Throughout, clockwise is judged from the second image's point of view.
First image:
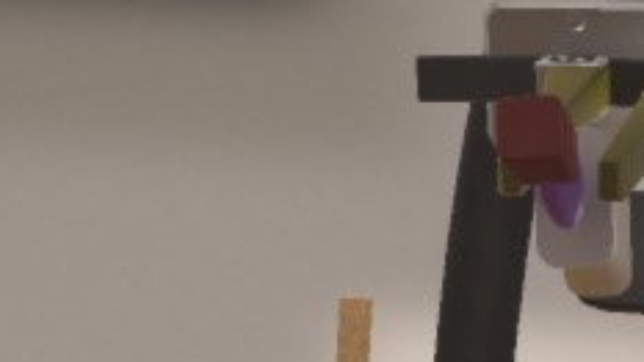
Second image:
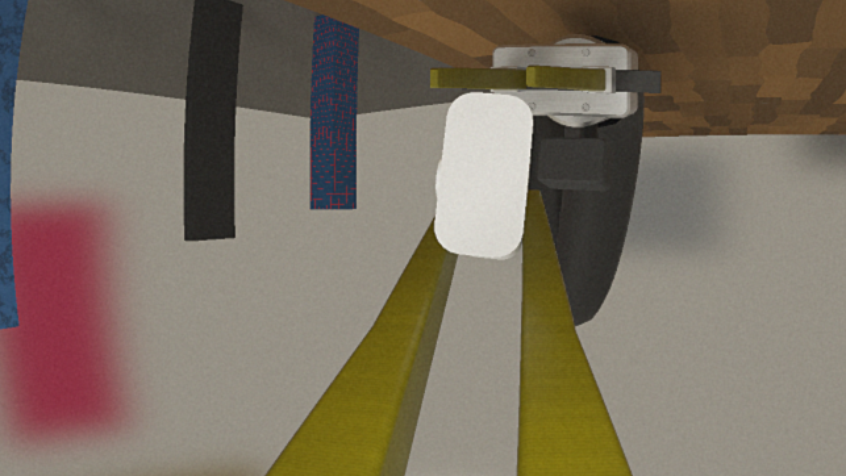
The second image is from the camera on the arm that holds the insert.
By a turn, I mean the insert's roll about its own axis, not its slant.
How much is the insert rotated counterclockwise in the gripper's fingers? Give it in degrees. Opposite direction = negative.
-5.7
